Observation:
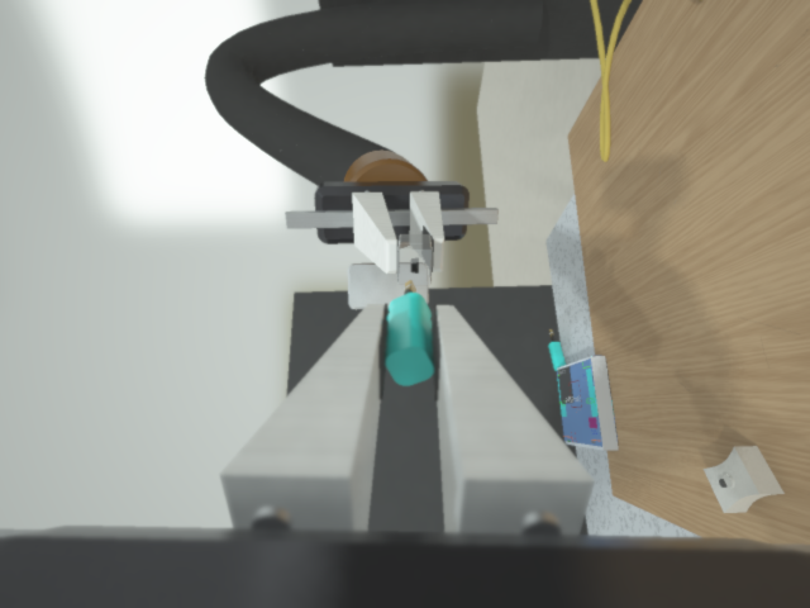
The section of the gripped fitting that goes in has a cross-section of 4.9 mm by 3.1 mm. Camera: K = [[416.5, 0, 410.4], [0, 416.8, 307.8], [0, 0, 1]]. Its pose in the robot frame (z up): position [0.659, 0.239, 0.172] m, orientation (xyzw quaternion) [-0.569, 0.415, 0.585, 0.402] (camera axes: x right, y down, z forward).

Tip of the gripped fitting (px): (410, 285)
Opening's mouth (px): (414, 267)
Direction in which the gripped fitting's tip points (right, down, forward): [0.00, -0.47, 0.88]
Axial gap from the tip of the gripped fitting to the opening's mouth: 22.8 mm
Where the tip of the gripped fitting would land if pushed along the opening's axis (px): (410, 265)
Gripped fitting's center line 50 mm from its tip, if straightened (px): (408, 356)
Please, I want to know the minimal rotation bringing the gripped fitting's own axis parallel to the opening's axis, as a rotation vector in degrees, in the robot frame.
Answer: [0, 0, 2]
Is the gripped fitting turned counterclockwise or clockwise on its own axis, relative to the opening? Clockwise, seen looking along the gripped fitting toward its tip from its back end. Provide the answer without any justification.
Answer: Counterclockwise
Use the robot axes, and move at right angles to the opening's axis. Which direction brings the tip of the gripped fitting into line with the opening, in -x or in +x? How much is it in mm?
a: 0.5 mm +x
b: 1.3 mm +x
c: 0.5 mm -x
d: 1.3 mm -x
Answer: d
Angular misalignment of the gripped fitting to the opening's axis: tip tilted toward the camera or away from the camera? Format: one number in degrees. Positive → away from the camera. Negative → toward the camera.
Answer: -2
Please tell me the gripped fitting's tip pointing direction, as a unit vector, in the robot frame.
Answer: [0.16, 0.99, -0.01]
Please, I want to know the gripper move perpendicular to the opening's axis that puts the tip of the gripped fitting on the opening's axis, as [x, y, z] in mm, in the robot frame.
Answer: [-1.3, 0.1, -1.7]
